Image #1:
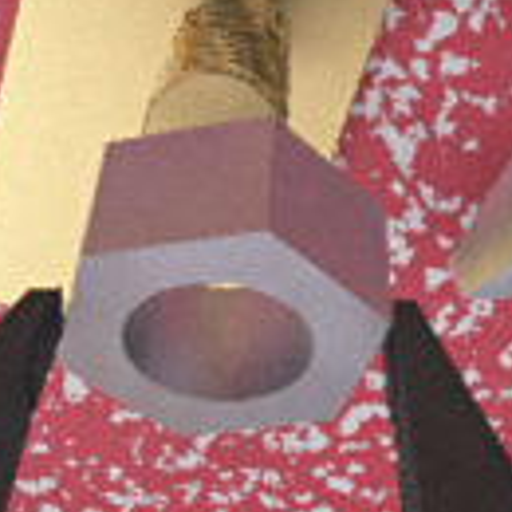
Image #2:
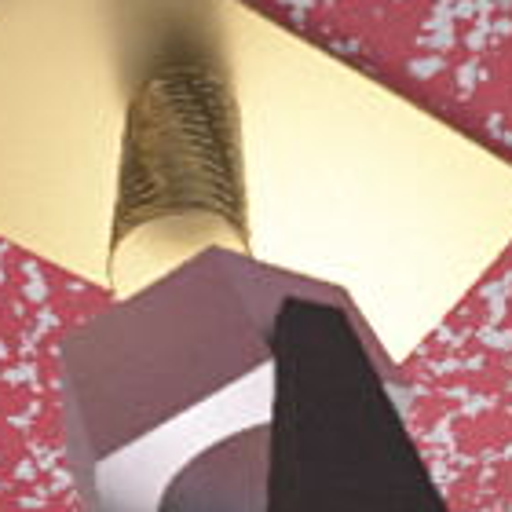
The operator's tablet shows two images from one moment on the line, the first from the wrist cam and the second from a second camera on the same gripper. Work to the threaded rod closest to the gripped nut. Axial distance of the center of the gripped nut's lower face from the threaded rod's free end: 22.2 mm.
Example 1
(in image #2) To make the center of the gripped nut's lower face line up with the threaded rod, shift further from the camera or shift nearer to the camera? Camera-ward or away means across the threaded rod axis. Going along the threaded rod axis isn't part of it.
Further

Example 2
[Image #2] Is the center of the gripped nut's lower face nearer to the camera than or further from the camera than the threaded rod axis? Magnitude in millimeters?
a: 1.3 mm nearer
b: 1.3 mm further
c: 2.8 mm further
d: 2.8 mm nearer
d

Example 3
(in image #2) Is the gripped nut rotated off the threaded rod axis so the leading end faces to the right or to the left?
Left

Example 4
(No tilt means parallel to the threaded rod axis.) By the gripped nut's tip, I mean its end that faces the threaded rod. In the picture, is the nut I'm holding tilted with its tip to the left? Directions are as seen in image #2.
Yes

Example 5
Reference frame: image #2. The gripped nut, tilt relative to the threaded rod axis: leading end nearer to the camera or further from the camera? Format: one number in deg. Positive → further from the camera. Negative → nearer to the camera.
-5

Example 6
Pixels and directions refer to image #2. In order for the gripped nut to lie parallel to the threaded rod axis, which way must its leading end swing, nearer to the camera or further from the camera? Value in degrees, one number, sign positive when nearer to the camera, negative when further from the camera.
-5
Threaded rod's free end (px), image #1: (213, 138)
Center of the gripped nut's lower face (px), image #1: (227, 229)
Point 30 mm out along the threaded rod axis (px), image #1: (191, 246)
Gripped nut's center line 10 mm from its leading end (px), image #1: (221, 295)
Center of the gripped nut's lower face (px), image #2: (202, 371)
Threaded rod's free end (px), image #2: (180, 273)
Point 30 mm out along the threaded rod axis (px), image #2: (176, 438)
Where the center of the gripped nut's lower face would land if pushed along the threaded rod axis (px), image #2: (201, 255)
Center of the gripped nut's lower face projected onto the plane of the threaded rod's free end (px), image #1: (238, 152)

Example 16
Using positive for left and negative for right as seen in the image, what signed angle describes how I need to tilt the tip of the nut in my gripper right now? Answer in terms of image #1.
-3°

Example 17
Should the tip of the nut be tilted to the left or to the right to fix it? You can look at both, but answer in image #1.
The tip should be tilted to the right.
